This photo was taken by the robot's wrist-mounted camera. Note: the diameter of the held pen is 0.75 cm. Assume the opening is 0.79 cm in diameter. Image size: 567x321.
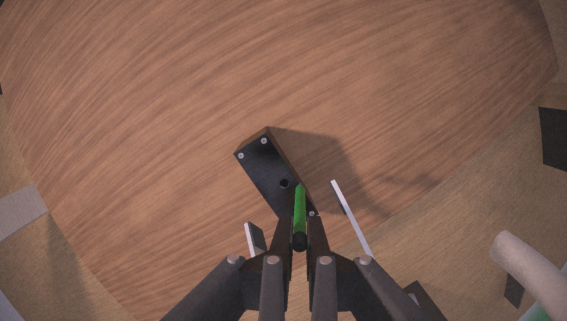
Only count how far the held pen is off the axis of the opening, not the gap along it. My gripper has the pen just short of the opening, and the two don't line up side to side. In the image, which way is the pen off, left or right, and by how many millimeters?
Right, 13.8 mm
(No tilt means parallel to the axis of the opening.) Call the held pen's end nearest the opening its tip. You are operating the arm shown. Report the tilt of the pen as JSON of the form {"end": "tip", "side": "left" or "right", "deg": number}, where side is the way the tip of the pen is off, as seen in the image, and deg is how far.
{"end": "tip", "side": "right", "deg": 7.1}
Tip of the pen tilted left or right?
Right
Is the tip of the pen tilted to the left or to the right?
The tip is tilted to the right.
